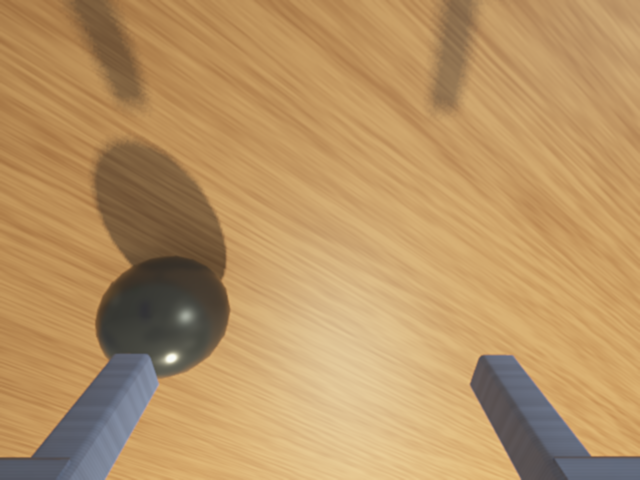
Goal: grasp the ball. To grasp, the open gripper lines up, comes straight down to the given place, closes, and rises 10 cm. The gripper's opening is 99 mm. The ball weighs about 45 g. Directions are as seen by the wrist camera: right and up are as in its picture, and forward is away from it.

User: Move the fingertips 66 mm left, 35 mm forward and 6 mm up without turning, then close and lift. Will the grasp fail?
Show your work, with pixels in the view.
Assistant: Open fingertips: (48, 319) and (278, 320)
Their height above the table: 31 mm
Way in: clear.
The fingers overlap it by 22 mm from their tips.
Width at the pads: 50 mm
Once gripped, the pads press on it about 10° from head-on.
Weight: about 45 g
Center of mass: (169, 314), 1 mm horizontally from the middle of where it's gripped
The pads can hold that.
Answer: No.

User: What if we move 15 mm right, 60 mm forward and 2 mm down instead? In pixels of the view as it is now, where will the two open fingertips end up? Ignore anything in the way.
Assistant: (250, 320) and (440, 321)

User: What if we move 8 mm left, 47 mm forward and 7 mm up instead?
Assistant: (195, 308) and (402, 309)
